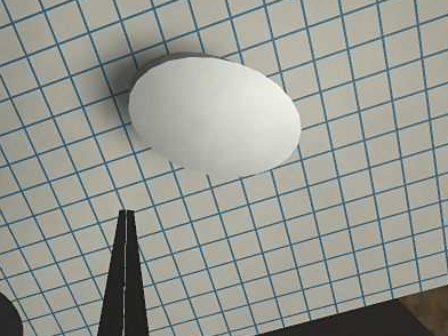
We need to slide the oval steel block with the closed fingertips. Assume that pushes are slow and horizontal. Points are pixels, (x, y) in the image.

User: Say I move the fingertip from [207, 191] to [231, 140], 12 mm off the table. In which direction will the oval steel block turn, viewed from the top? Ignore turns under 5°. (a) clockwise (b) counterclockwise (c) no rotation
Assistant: b
